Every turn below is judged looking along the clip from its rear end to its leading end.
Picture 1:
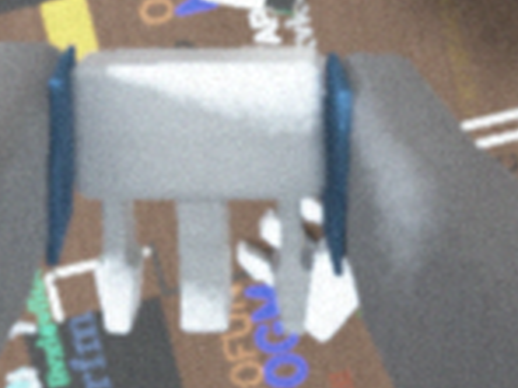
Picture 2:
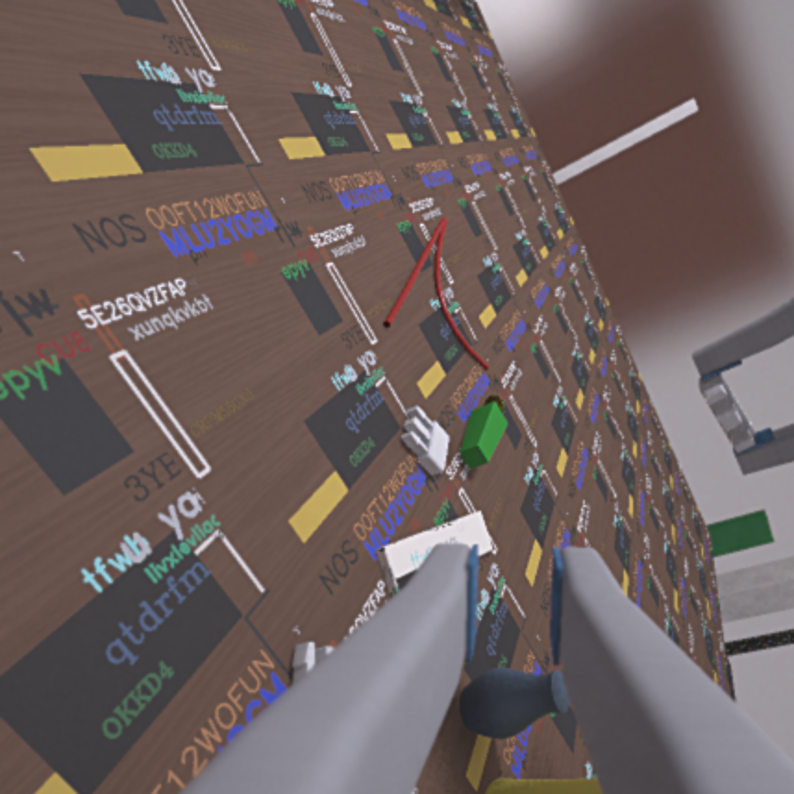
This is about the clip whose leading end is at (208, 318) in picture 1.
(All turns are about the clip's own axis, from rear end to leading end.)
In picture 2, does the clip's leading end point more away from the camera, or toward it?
toward
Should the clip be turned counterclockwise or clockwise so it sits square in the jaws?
counterclockwise
